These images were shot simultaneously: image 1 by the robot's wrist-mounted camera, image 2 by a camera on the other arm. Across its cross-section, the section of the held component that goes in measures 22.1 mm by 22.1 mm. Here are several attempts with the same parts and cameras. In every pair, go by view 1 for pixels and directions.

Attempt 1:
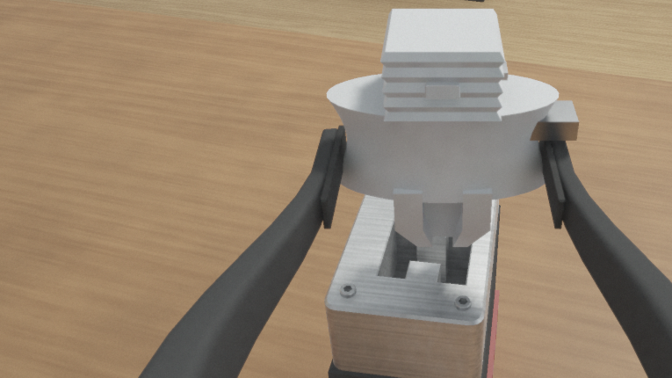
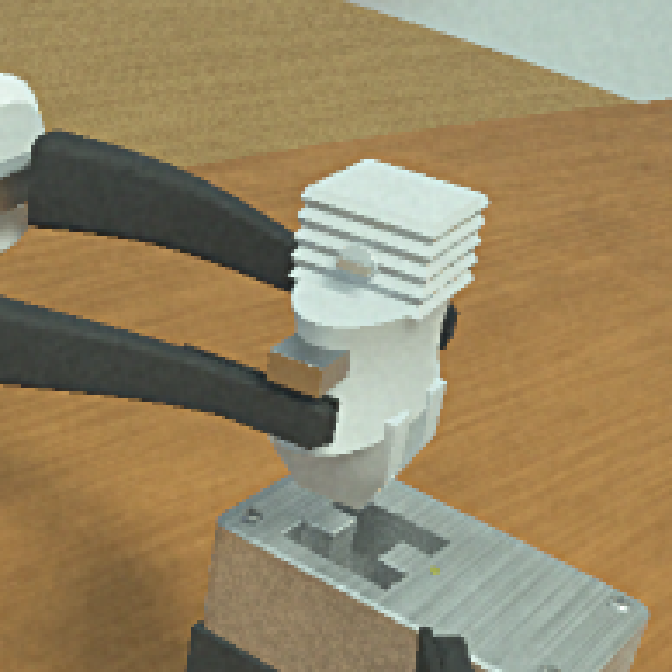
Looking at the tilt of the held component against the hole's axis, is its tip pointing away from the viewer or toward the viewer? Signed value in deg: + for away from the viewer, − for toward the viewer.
0
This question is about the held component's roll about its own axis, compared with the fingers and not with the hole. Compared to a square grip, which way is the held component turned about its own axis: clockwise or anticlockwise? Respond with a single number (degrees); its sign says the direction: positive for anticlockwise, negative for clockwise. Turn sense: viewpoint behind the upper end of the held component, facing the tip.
0
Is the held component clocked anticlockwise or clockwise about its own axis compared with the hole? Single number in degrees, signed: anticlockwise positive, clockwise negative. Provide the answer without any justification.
+8
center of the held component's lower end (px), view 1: [442, 230]
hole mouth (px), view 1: [428, 248]

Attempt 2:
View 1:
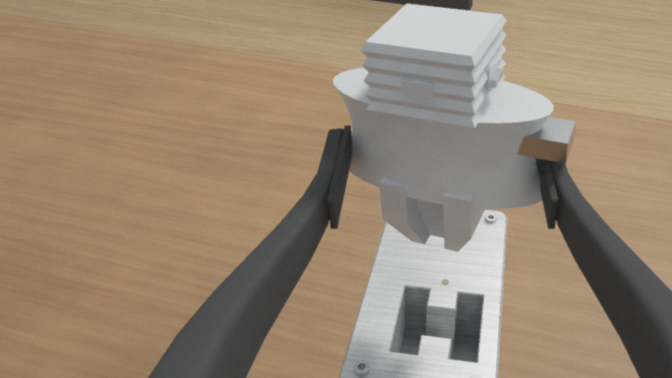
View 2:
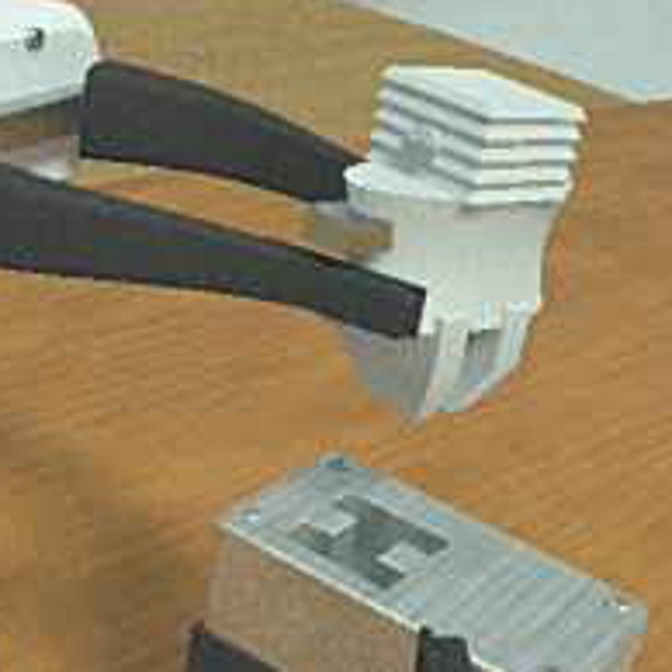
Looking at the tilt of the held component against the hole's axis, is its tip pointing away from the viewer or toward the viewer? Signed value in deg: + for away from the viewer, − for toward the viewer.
0
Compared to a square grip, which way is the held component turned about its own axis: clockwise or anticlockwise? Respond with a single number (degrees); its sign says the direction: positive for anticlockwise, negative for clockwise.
-20
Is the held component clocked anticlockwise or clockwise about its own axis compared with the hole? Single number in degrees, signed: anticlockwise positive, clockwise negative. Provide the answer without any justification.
-13
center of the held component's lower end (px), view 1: [443, 230]
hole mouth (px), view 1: [438, 321]

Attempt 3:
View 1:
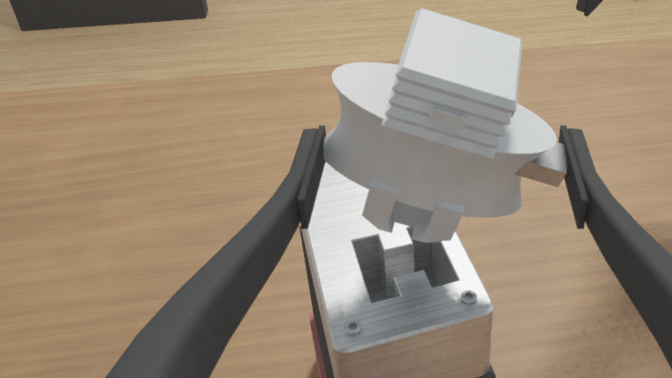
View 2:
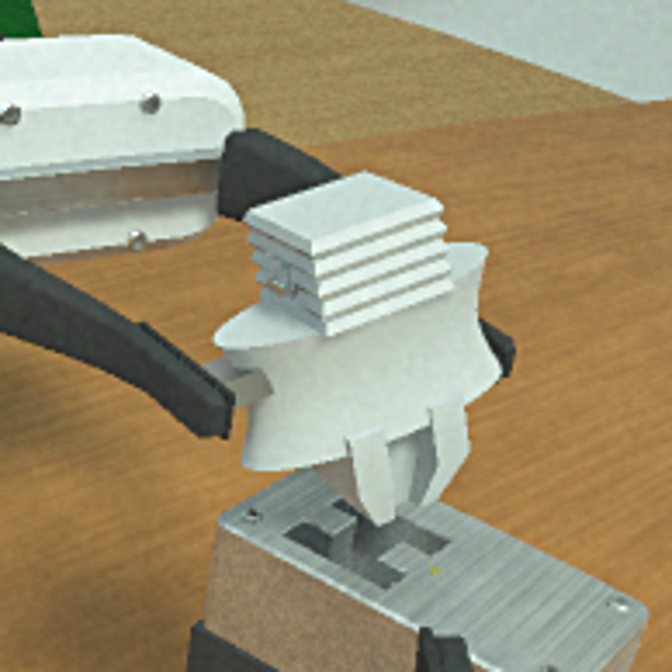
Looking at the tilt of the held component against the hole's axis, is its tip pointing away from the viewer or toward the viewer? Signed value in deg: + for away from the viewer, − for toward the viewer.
+12
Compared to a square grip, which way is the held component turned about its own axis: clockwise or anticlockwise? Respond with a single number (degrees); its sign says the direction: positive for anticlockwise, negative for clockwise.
-8
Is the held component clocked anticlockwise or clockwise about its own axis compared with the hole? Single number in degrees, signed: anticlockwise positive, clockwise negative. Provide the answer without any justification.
-26
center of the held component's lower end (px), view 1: [406, 217]
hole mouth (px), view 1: [403, 259]

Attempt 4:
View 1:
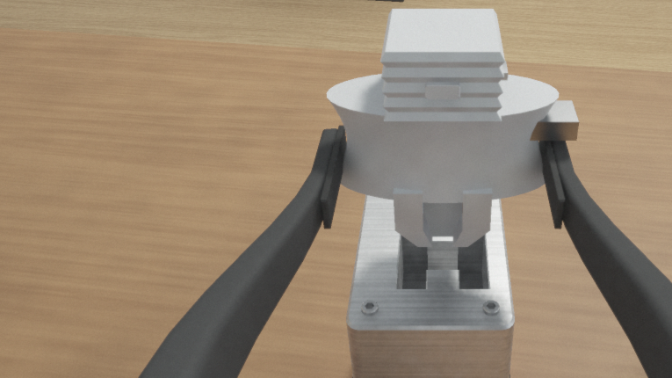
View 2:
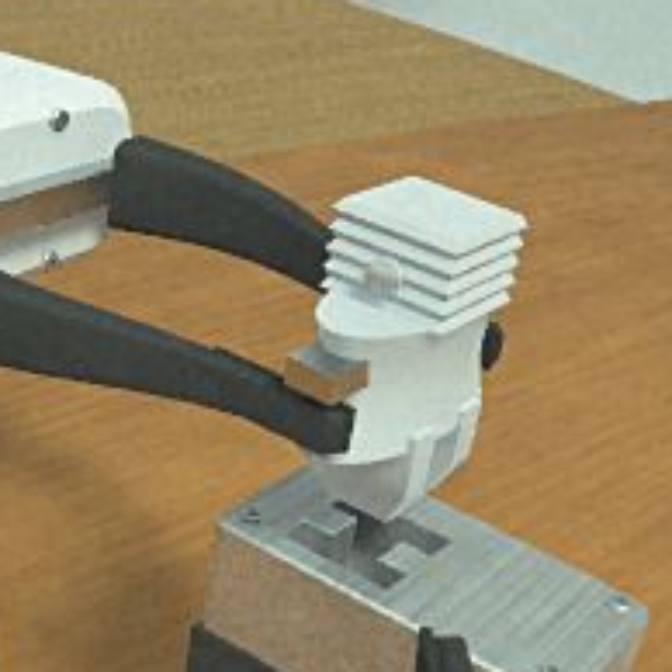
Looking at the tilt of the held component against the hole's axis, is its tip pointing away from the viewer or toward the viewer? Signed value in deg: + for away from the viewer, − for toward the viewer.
0
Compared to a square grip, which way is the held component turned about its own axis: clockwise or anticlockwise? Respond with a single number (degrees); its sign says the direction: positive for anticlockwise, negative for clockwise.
0
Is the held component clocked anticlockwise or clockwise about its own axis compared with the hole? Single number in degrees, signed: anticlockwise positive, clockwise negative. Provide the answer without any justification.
0
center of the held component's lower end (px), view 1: [442, 230]
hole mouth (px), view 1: [442, 255]
